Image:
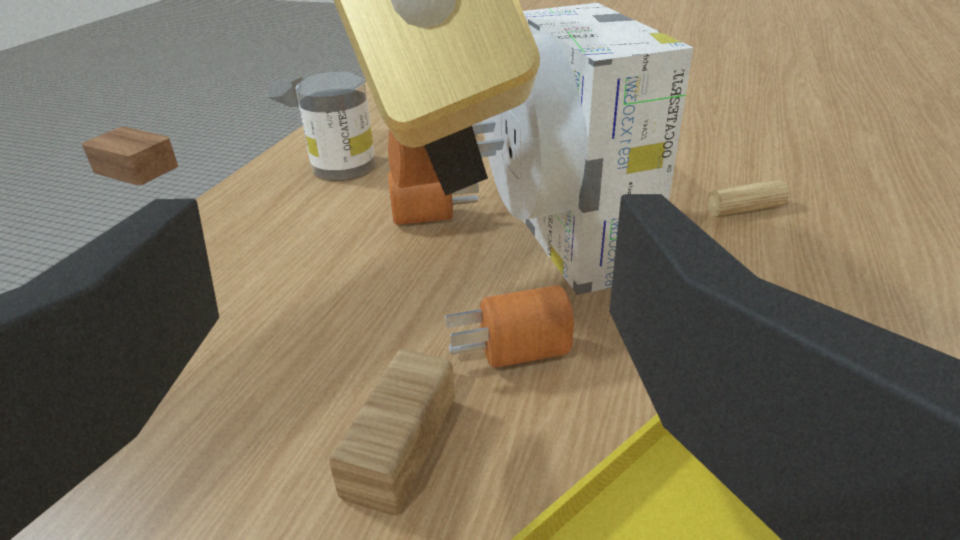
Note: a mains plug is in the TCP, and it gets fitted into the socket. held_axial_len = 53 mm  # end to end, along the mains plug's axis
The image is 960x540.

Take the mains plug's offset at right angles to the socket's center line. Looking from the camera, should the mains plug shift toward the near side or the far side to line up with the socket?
Near side
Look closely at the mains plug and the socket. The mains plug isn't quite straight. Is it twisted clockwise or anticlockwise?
clockwise
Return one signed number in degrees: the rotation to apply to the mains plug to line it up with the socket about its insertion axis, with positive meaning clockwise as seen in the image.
-22.4
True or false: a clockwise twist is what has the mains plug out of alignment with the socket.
True
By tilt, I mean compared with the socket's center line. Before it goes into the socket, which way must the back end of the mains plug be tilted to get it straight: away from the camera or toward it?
The back end must be tilted 4.7° away from the camera.
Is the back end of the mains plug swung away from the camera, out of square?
No
